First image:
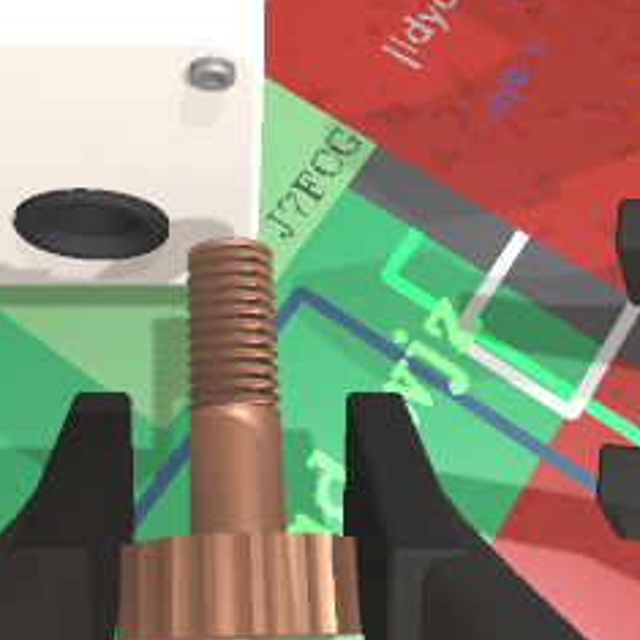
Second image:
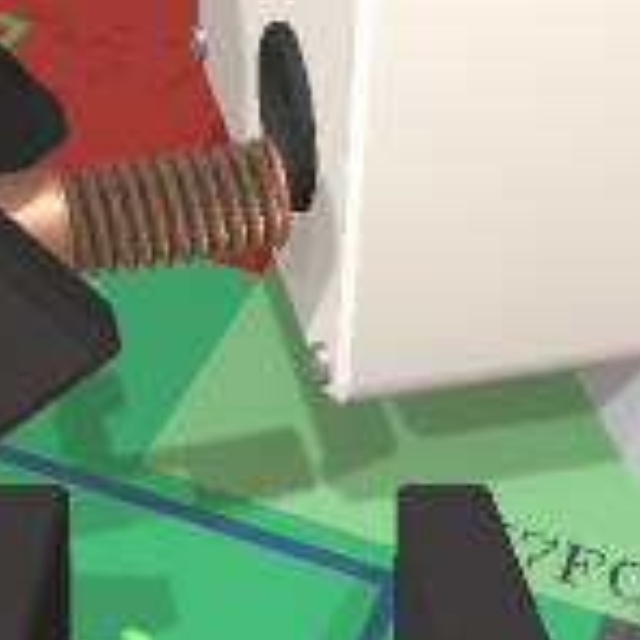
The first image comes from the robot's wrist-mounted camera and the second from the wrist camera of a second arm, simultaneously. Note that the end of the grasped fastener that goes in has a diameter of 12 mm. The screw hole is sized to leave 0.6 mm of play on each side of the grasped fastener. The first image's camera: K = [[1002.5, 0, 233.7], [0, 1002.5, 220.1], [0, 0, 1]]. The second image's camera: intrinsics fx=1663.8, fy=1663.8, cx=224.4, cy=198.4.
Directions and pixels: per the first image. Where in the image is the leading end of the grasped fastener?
(230, 253)
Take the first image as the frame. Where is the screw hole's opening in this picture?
(91, 233)
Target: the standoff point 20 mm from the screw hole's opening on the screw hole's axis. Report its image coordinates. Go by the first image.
(82, 370)
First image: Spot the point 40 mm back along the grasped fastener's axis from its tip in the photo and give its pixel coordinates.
(239, 564)
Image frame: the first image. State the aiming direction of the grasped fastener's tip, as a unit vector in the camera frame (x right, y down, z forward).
[-0.03, -0.92, 0.40]
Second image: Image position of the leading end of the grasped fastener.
(276, 191)
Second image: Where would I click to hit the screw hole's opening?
(277, 118)
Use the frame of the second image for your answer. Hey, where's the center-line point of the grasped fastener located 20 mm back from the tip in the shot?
(84, 221)
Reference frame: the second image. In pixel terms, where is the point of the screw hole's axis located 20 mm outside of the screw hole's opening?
(103, 139)
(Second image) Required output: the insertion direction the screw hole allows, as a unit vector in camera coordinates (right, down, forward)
[0.98, -0.12, 0.16]
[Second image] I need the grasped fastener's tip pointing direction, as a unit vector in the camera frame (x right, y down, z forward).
[0.97, -0.15, 0.19]
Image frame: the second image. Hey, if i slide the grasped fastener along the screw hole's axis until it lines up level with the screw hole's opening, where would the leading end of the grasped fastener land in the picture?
(322, 186)
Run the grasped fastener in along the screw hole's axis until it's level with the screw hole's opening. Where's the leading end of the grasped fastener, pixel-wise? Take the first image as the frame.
(230, 220)
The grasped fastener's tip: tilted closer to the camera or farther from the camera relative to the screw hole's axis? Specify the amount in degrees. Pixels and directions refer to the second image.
farther, 2°
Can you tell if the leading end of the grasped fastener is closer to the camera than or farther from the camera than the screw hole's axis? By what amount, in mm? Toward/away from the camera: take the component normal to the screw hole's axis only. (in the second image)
closer, 18.6 mm
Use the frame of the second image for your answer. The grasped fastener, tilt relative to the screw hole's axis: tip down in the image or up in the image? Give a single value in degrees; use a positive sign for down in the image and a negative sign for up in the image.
-1
